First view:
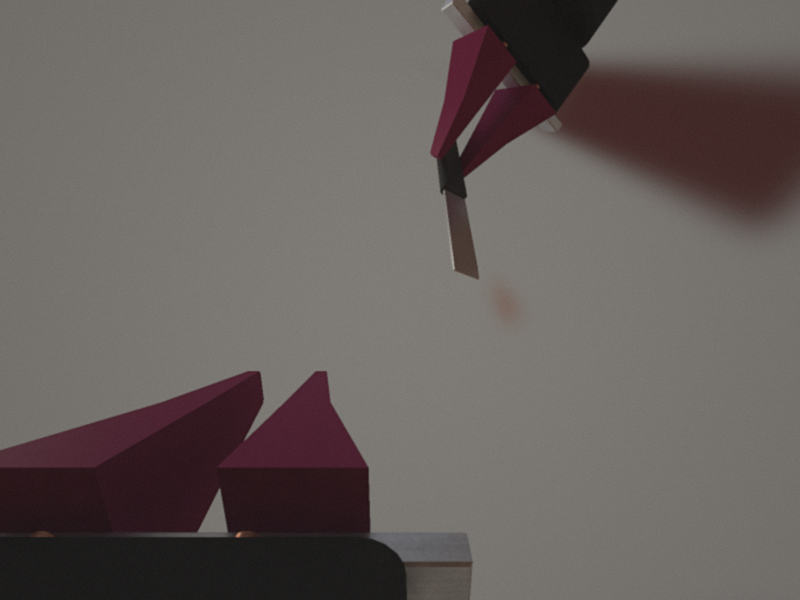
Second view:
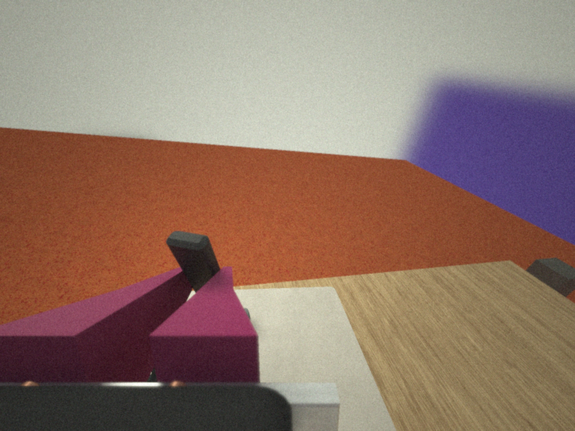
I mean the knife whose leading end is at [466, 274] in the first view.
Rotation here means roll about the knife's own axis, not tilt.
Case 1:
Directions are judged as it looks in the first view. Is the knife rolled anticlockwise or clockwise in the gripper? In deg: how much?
12° anticlockwise
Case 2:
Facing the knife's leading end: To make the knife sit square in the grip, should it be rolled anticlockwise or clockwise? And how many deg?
12° clockwise
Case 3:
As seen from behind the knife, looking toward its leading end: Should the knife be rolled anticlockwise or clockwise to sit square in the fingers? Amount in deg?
12° anticlockwise
